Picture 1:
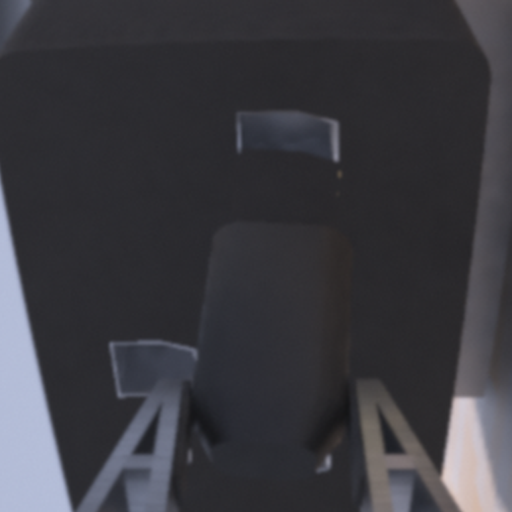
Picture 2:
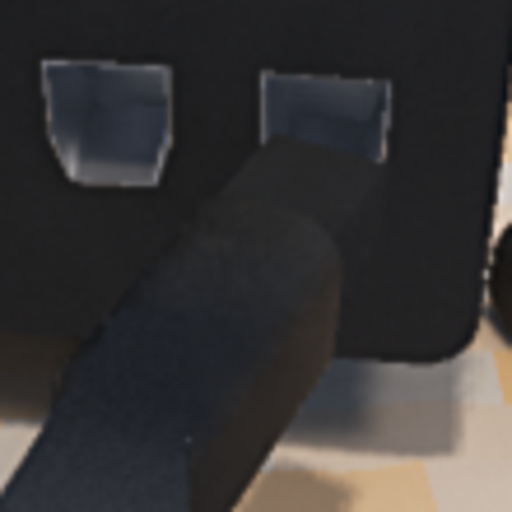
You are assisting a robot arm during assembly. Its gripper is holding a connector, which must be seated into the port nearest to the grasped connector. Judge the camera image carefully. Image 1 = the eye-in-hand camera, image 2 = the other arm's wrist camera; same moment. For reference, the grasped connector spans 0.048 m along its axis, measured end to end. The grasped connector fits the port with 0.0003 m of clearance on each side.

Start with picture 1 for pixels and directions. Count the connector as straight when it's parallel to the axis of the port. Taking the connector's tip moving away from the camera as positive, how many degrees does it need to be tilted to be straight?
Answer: 18°

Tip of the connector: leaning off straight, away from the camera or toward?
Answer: Toward

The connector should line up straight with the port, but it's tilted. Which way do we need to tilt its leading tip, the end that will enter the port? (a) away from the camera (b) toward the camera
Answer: a

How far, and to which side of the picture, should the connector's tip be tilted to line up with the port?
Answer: 5° to the left

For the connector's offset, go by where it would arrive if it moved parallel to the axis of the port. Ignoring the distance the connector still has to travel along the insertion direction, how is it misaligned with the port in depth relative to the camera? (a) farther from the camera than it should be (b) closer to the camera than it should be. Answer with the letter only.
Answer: b
